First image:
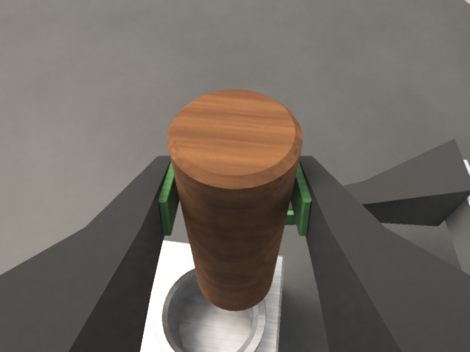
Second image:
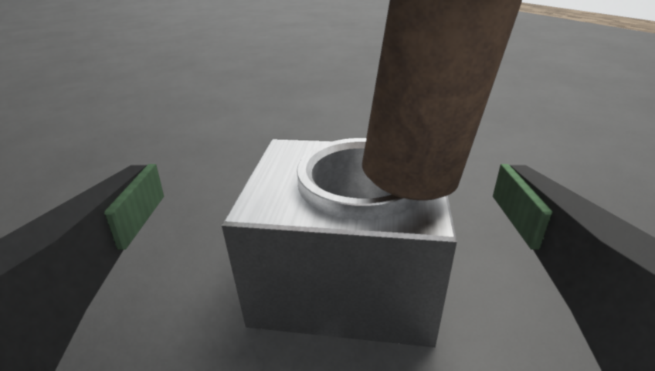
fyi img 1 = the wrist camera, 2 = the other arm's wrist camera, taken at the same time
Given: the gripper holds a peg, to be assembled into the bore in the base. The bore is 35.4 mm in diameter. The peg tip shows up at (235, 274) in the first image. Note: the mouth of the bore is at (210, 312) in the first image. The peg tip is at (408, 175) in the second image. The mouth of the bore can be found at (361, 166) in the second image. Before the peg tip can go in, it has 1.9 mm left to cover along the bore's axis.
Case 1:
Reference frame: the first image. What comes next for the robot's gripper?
Swing the peg's tail end 7.4° toward the bottom of the picture, pivoting on its tip. Move the peg 10.1 mm left and 14.9 mm toward the bottom of the picture. Then push it straight in.
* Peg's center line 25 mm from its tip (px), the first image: (235, 247)
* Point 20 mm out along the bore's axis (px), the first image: (206, 303)
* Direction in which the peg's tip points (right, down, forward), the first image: [0.00, 0.61, 0.79]
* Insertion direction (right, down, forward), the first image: [0.01, 0.50, 0.87]
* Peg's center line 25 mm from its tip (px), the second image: (426, 103)
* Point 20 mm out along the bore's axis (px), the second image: (362, 113)
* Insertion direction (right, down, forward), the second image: [0.03, 0.84, 0.55]
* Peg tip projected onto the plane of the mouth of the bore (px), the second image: (408, 180)
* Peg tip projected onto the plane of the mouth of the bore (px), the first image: (235, 275)

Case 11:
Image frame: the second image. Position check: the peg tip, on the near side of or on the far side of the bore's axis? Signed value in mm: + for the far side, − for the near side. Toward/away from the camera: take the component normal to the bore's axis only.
-7.8

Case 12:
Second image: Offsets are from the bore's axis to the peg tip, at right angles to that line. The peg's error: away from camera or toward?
Toward the camera.
